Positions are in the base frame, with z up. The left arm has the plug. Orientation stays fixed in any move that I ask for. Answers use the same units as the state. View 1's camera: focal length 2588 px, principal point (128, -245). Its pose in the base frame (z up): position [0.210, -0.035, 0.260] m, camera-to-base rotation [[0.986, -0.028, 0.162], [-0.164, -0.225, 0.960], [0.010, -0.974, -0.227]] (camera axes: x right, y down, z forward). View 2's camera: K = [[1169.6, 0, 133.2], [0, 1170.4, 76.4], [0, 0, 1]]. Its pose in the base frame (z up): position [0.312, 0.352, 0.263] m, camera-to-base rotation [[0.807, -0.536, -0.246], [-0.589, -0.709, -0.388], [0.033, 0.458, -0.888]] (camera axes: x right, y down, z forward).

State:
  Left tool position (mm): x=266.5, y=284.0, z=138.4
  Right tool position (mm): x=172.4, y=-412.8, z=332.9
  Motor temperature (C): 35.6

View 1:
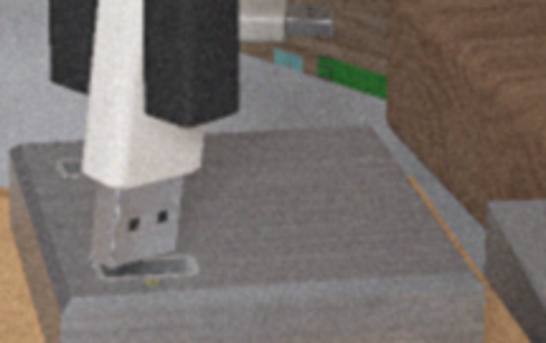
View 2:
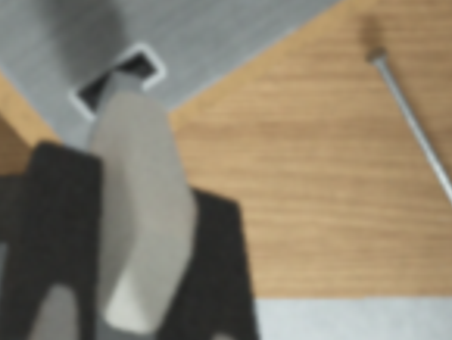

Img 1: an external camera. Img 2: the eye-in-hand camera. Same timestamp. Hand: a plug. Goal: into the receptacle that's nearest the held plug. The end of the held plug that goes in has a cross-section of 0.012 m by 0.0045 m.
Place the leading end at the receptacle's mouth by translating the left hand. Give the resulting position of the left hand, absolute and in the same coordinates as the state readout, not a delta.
x=268.7, y=286.0, z=135.4
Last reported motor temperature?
35.6 C
